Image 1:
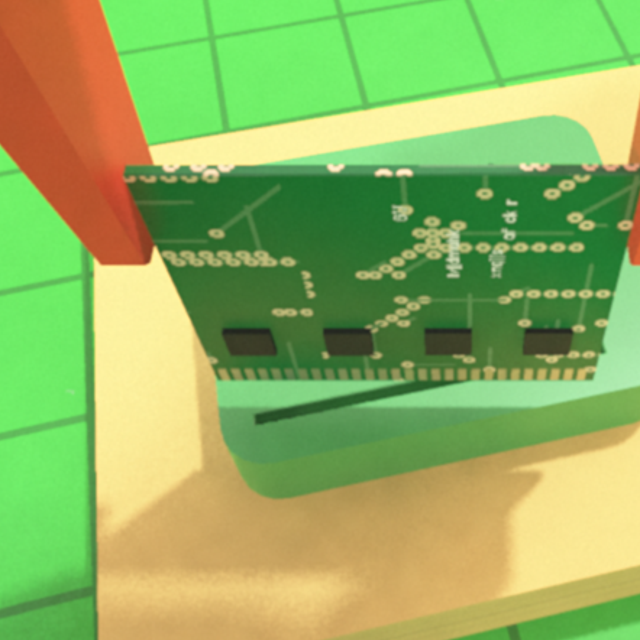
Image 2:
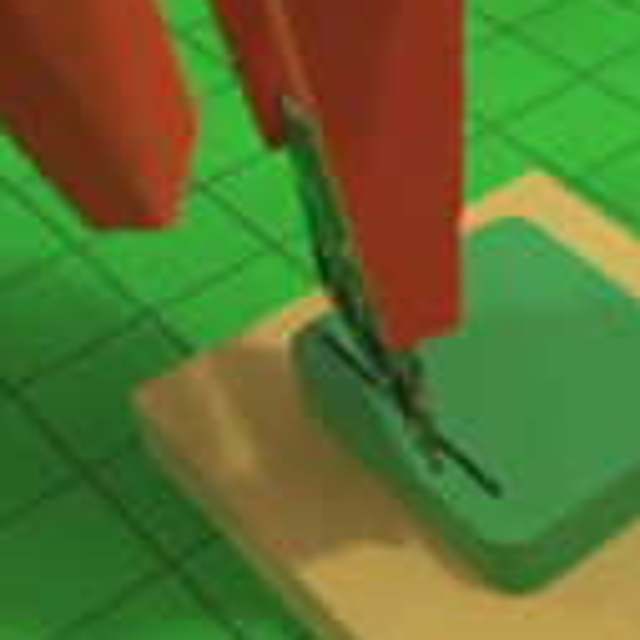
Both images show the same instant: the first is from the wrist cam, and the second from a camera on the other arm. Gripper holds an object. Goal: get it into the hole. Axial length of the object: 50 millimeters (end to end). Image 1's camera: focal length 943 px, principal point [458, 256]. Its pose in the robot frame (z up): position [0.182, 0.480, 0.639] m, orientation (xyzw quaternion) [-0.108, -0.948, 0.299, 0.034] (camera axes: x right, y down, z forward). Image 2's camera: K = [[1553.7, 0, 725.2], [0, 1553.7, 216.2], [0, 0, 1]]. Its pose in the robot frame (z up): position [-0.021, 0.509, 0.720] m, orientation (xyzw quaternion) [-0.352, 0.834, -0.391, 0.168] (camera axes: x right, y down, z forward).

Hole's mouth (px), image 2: [406, 410]

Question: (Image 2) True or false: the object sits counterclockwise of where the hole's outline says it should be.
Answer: False.

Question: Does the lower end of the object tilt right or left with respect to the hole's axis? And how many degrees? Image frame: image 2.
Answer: Right, 1°

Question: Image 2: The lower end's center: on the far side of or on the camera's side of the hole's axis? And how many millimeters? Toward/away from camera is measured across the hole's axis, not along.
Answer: Far side, 3.2 mm

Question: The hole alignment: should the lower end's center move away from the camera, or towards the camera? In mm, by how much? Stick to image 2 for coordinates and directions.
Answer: Towards, 3.2 mm
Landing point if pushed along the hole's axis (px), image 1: [407, 398]
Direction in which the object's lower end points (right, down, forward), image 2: [0.01, 0.77, 0.64]
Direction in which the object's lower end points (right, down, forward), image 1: [0.00, 0.57, 0.82]
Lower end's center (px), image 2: [378, 375]
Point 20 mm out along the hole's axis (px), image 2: [391, 335]
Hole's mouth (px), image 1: [433, 382]
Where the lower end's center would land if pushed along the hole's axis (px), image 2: [384, 403]
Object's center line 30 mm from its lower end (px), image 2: [352, 256]
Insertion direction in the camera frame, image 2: [0.00, 0.77, 0.64]
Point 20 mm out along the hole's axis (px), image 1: [430, 318]
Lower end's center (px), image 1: [405, 376]
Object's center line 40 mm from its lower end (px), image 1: [389, 221]
